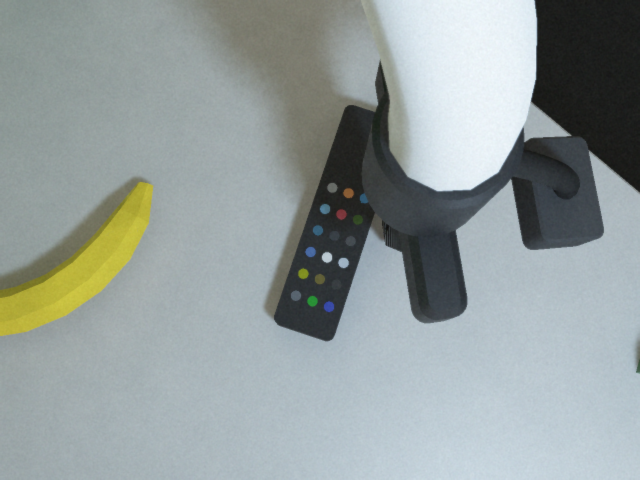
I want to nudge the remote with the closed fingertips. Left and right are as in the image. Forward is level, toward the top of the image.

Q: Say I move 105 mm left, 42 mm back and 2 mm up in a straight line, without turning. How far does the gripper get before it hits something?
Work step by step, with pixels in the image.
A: Path of the gripper's tip: (391, 233) to (241, 291)
Height above the table: 7 mm to 9 mm
After 9 mm, a finger hits the remote at (371, 222).
Answer: About 9 mm
